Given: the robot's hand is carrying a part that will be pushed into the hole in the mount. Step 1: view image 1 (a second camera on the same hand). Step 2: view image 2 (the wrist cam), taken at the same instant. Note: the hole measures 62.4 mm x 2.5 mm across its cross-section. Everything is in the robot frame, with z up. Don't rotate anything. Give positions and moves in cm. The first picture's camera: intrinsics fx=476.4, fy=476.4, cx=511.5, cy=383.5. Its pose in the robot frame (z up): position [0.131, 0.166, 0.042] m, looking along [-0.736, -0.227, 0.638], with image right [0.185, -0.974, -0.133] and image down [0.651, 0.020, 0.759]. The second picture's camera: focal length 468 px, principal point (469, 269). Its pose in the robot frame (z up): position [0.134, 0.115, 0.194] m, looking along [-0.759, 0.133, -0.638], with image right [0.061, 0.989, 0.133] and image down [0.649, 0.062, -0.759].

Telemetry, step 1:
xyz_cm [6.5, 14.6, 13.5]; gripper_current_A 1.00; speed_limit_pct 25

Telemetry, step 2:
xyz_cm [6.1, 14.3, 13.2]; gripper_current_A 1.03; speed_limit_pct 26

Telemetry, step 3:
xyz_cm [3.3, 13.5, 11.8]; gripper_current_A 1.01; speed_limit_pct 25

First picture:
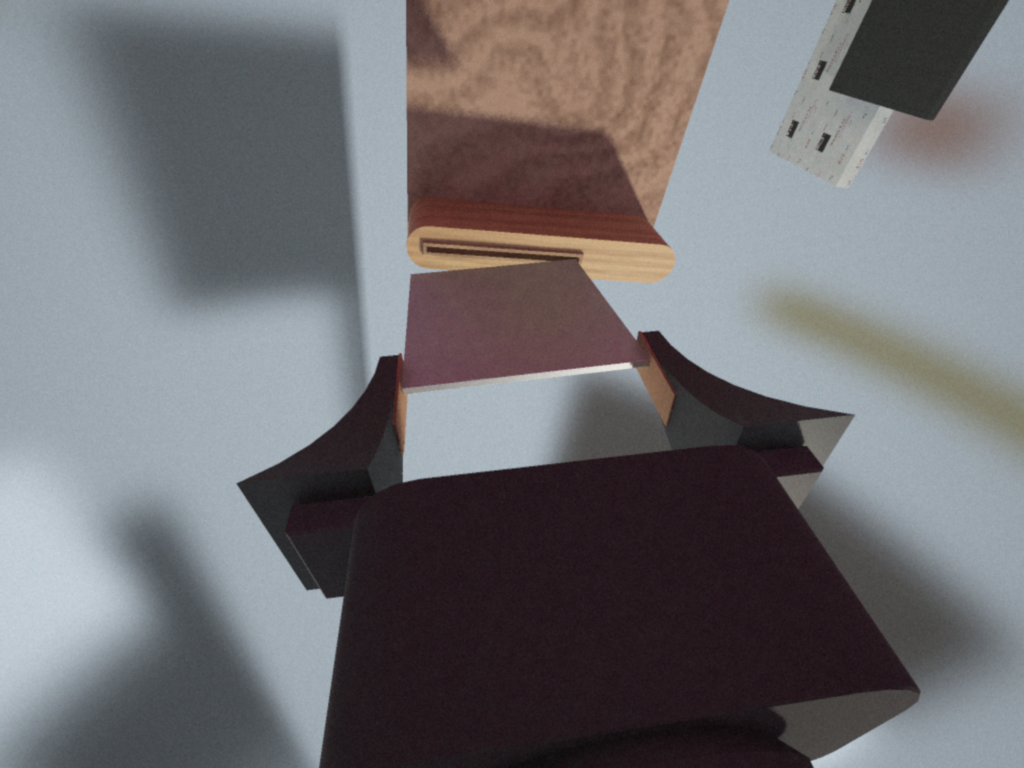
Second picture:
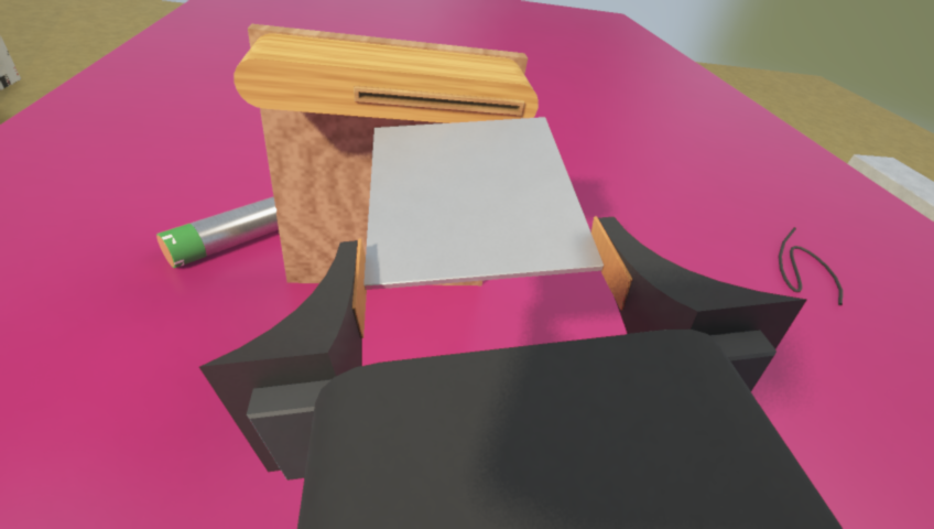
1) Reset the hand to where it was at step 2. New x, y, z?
[6.1, 14.3, 13.2]
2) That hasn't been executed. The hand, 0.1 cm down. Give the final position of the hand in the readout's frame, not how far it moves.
[3.3, 13.5, 11.7]
